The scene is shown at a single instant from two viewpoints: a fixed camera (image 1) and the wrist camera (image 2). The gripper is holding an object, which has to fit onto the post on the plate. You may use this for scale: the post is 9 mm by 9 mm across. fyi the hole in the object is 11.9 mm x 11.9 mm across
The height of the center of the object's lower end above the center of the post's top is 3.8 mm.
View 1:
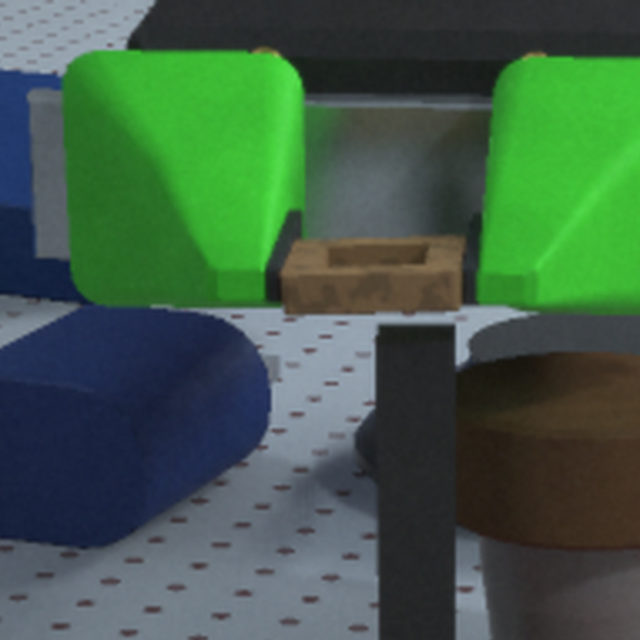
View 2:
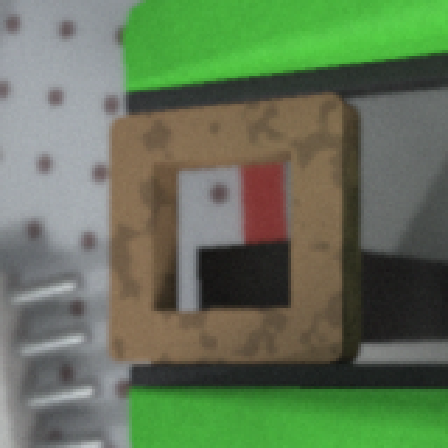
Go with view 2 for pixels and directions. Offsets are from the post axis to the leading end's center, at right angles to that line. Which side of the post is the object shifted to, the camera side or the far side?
The camera side, 1.4 mm.

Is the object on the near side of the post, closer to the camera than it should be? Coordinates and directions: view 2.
Yes

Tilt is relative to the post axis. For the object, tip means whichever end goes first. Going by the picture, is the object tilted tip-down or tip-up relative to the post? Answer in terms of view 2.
tip-down

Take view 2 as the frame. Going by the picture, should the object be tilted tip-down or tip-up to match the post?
tip-up

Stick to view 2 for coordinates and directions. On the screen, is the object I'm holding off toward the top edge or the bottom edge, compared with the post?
top

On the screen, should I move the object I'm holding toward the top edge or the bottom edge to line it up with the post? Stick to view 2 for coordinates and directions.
bottom
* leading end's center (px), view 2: (244, 239)
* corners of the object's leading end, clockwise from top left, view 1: (297, 279), (468, 274), (461, 312), (282, 316)
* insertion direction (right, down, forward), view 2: [0.47, -0.01, 0.88]
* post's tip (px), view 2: (244, 296)

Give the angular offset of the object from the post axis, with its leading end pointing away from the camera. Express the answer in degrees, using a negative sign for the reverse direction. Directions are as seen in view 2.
1
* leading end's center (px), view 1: (377, 295)
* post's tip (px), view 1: (415, 333)

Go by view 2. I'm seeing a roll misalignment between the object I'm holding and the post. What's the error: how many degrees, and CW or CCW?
2° CW
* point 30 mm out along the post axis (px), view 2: (32, 286)
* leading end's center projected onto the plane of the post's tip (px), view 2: (264, 242)
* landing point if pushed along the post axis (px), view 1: (377, 328)
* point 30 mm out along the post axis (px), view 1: (414, 65)

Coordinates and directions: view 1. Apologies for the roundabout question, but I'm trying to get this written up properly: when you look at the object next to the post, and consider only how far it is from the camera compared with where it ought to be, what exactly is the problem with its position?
It's too far from the camera

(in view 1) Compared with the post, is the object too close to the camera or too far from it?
Too far
